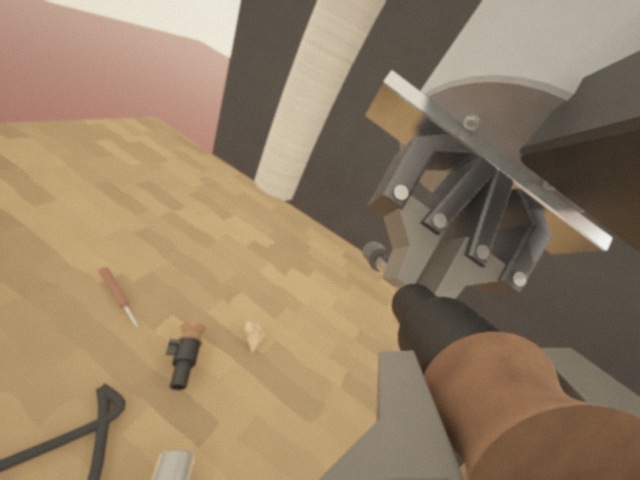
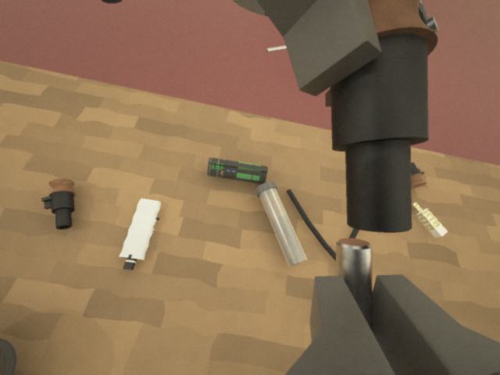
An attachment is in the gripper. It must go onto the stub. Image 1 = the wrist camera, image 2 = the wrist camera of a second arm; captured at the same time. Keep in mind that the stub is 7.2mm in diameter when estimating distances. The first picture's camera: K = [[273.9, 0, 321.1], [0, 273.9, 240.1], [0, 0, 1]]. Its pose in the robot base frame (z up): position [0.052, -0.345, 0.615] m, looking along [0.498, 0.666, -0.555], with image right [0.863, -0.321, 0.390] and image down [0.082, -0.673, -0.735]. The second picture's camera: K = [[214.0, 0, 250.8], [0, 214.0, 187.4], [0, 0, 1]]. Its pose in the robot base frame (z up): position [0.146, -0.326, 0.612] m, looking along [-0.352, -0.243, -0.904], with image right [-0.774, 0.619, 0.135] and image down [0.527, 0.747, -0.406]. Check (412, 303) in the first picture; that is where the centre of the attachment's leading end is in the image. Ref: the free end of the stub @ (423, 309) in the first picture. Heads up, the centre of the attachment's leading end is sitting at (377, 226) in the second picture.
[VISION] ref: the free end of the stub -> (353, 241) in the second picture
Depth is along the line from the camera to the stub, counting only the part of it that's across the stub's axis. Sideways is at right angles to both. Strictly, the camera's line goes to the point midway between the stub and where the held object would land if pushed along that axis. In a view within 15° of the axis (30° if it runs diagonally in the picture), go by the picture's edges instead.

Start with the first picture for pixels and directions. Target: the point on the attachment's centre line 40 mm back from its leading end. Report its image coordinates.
(509, 423)
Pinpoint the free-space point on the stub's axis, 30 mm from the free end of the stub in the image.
(479, 376)
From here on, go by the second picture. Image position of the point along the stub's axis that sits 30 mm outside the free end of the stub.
(353, 102)
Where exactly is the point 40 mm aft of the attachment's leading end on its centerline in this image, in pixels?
(373, 39)
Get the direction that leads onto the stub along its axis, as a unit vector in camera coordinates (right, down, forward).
[0.02, 1.00, 0.03]
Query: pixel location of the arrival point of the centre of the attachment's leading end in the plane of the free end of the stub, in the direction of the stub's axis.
(377, 241)
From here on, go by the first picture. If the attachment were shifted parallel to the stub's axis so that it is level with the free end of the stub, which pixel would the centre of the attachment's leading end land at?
(409, 299)
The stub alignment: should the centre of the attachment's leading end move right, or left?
right
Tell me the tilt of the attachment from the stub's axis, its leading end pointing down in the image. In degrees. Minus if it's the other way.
-1
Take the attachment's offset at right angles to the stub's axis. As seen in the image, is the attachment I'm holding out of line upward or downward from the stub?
upward
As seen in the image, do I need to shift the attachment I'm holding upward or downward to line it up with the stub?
downward
